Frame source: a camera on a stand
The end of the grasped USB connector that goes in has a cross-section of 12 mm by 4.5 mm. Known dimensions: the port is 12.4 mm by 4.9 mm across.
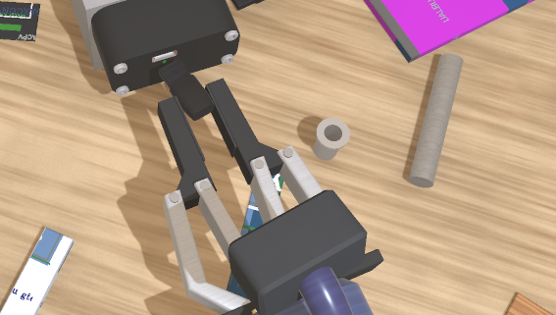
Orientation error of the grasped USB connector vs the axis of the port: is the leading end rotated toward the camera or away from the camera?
Away
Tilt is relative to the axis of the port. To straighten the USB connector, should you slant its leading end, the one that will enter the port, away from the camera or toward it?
toward
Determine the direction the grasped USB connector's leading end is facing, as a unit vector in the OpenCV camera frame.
[-0.52, -0.74, 0.42]
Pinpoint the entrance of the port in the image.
[164, 56]
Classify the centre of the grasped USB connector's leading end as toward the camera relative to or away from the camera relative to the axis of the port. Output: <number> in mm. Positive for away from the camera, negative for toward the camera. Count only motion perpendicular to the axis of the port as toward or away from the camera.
-1.4
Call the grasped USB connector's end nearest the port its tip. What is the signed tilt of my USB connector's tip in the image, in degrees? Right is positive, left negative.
-13.8°
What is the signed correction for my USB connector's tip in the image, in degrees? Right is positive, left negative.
13.8°
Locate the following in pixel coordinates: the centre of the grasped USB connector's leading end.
[168, 66]
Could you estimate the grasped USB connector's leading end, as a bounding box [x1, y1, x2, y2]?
[158, 57, 179, 74]
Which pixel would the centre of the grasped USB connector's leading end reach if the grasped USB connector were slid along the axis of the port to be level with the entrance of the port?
[164, 55]
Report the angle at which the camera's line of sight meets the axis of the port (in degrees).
63.3
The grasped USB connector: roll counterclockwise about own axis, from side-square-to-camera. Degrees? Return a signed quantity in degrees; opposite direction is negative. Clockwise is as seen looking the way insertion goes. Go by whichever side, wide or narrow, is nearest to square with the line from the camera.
-17.8
